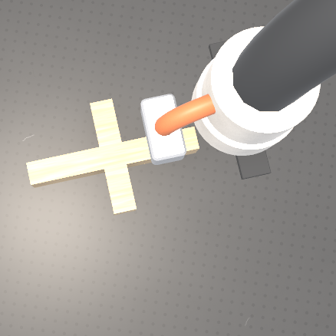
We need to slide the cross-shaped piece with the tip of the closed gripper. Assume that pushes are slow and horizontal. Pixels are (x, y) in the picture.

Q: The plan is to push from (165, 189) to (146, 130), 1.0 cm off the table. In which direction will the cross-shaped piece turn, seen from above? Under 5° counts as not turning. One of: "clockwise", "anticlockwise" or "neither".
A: anticlockwise
